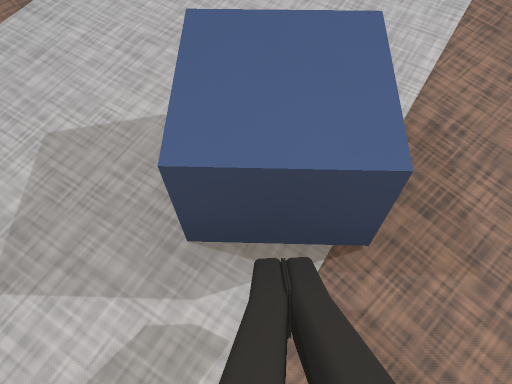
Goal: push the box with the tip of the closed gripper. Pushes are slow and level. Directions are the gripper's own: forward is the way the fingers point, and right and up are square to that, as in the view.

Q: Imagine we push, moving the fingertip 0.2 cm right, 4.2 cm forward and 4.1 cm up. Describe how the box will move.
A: It slides along with almost no turn.

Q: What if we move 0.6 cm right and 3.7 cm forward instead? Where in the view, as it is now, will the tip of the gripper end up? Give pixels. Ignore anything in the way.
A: [290, 240]

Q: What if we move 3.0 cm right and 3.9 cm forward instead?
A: [342, 237]

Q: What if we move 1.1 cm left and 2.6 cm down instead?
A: [256, 341]
